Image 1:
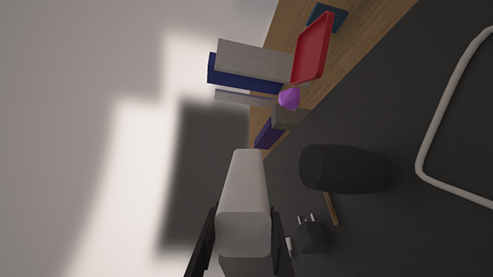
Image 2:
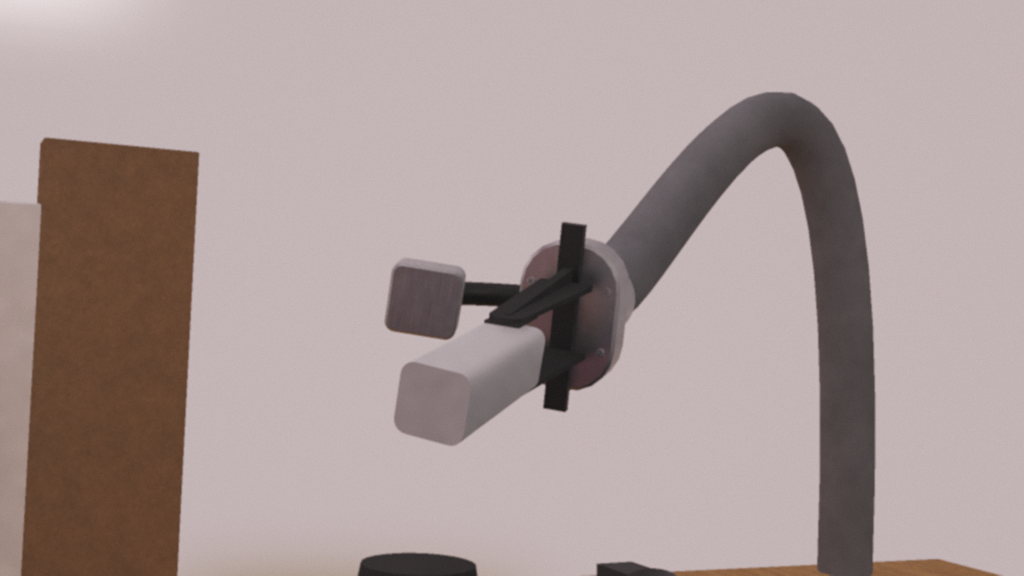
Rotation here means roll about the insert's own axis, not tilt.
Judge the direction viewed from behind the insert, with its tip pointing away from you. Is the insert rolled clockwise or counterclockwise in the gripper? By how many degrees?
counterclockwise, 4°

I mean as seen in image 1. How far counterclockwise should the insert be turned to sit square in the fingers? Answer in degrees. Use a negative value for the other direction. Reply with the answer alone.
-4

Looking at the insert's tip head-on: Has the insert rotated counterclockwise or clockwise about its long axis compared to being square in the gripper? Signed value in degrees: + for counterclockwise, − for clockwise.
-4
